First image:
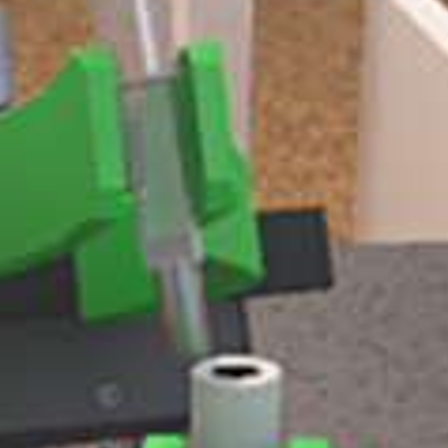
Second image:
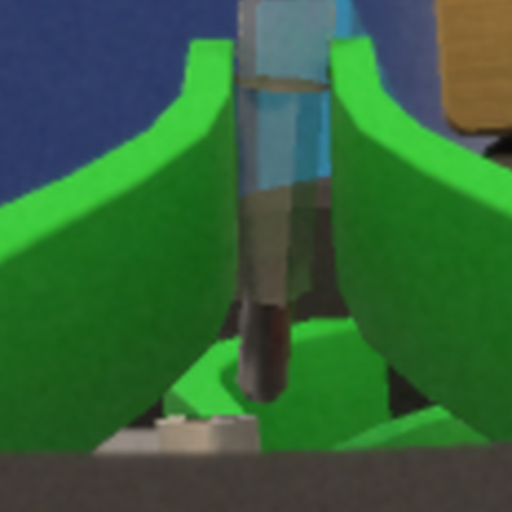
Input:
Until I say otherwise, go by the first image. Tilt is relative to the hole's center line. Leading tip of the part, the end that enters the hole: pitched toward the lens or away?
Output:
Toward the lens
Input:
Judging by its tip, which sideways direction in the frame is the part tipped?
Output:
Right
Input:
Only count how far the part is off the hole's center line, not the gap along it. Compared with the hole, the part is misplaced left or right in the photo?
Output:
Left
